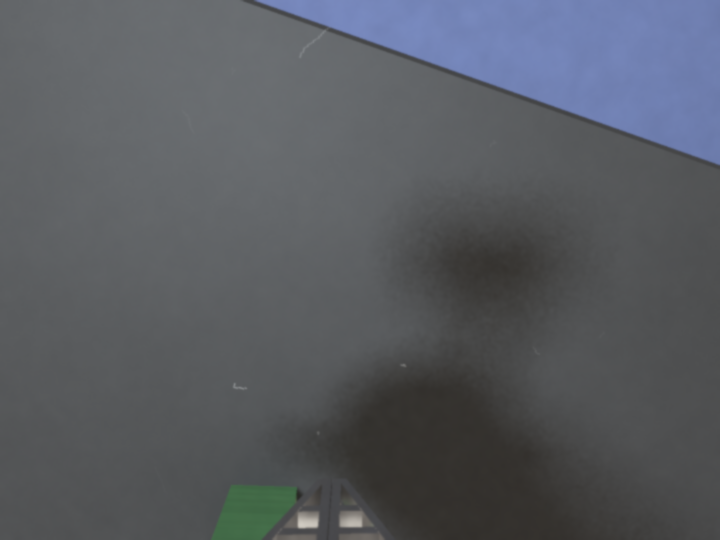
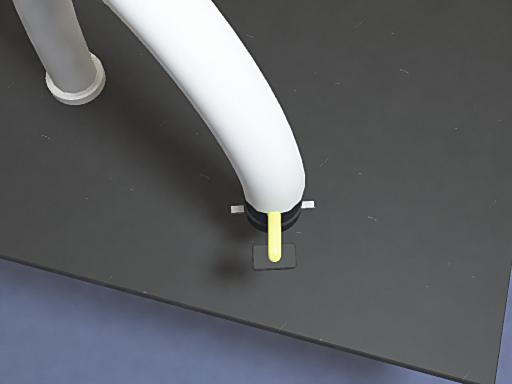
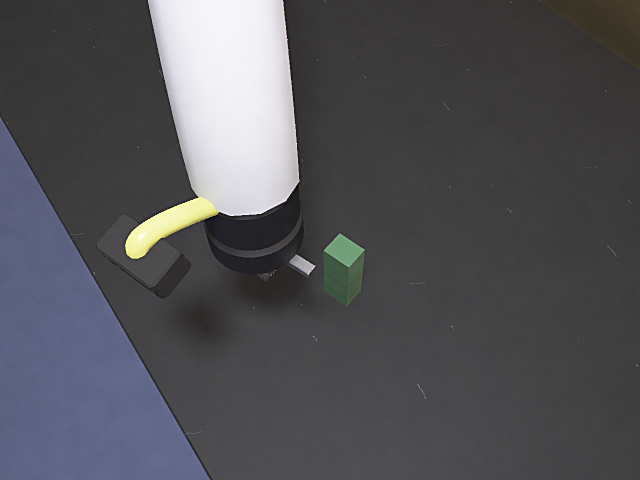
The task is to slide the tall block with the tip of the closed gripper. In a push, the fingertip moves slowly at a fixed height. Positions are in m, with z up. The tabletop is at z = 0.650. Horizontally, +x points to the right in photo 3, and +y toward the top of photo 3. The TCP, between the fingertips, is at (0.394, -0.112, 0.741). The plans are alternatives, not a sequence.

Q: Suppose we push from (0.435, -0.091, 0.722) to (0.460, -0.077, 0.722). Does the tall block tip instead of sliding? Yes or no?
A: Yes

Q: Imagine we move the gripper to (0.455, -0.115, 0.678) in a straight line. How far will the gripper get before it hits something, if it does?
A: All the way

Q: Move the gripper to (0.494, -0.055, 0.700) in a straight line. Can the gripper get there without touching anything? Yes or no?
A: No
